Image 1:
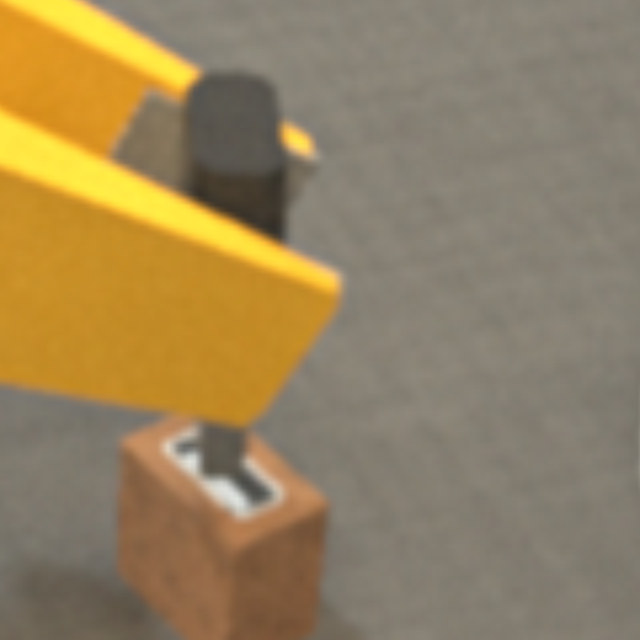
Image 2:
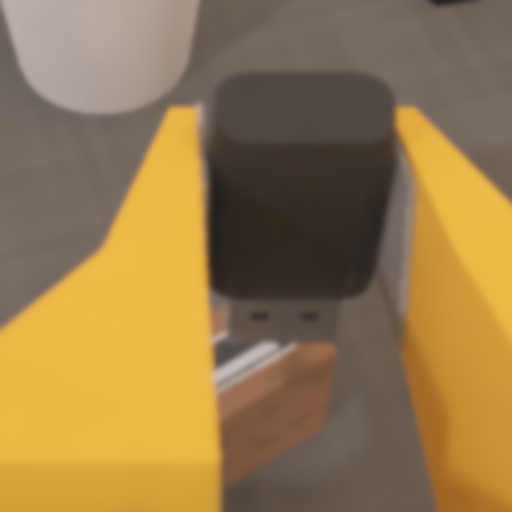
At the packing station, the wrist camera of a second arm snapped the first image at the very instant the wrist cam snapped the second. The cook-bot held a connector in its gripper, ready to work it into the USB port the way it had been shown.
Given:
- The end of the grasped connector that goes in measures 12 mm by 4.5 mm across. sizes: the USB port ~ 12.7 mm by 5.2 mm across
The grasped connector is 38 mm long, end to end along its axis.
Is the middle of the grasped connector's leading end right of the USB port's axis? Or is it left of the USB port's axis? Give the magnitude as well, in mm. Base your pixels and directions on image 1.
0.8 mm left
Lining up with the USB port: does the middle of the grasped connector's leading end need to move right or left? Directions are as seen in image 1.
Right
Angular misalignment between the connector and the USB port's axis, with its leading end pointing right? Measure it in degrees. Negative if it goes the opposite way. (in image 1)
0
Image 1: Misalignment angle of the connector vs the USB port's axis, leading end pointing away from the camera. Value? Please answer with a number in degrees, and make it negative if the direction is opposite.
0
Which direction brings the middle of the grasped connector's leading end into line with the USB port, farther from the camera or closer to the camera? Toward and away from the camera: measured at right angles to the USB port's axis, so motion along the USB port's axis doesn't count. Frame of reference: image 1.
Farther
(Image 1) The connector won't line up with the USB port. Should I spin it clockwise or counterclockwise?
Spin it 33° counterclockwise.
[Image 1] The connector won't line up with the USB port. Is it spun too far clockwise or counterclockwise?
It's spun 33° too far clockwise.
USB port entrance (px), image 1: (223, 471)
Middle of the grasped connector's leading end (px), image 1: (217, 440)
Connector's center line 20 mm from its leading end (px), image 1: (227, 278)
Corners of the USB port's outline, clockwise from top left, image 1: (166, 446), (206, 428), (281, 496), (241, 515)
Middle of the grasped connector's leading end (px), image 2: (280, 326)
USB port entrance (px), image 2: (237, 352)
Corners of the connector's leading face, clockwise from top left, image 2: (225, 308), (332, 308), (336, 344), (226, 344)
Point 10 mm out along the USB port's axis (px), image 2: (240, 306)
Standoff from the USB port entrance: 8.1 mm
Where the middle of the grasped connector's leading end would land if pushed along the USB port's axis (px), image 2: (275, 363)
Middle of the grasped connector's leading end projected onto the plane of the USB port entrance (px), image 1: (213, 500)
